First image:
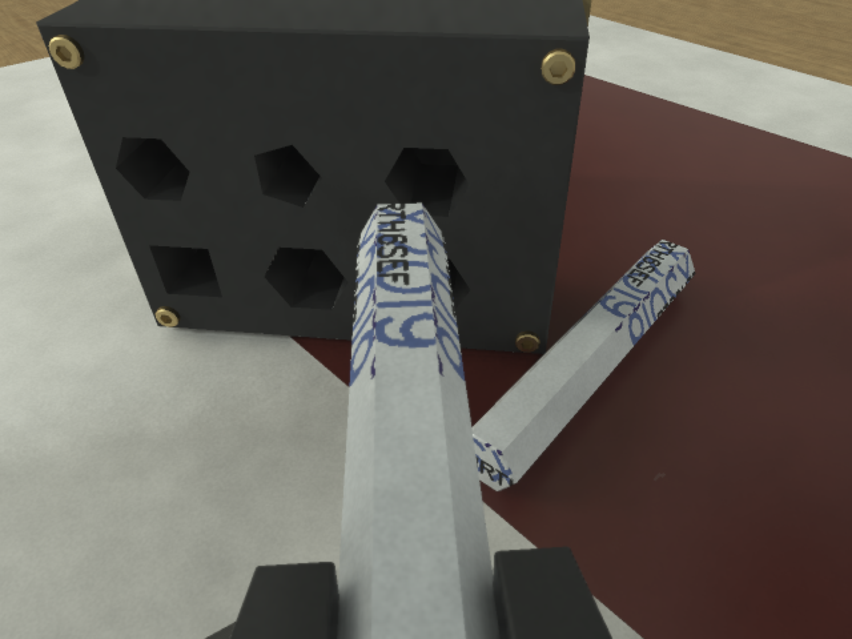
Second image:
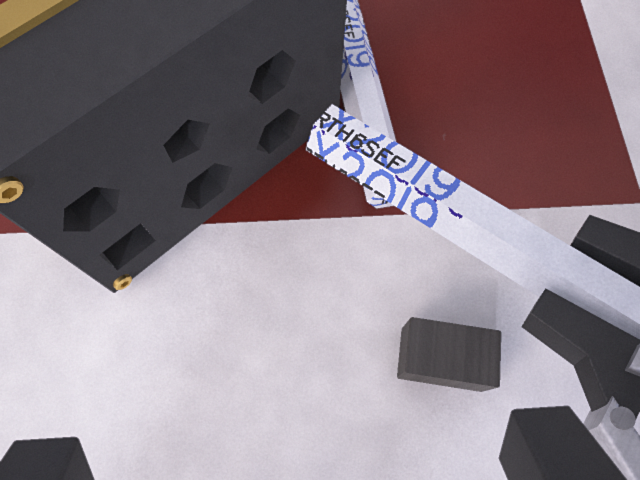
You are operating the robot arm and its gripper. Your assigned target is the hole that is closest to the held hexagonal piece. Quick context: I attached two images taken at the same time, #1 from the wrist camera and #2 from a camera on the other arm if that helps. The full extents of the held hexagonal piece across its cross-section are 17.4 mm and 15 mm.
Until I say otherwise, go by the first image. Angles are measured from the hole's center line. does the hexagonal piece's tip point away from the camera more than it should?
yes
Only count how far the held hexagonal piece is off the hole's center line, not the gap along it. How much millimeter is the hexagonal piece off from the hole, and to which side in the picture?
2 mm to the left
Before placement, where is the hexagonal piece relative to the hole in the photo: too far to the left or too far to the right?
It's too far to the left.
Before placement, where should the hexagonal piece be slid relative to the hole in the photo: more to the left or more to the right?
It should be slid more to the right.
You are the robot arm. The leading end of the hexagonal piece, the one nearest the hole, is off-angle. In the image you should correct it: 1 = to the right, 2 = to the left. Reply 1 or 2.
1
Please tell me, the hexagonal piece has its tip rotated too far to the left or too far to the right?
Too far to the left.
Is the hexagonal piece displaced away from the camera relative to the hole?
No
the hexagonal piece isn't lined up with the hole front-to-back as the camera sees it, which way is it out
forward, toward the camera
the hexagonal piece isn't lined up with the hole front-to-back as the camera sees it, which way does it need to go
back, away from the camera
